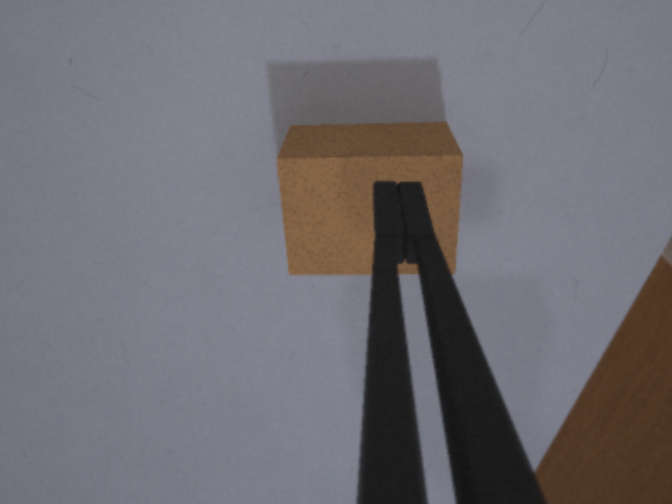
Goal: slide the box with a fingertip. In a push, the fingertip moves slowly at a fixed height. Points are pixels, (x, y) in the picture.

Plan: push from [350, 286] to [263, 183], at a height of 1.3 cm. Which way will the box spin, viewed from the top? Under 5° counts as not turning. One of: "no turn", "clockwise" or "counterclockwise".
clockwise
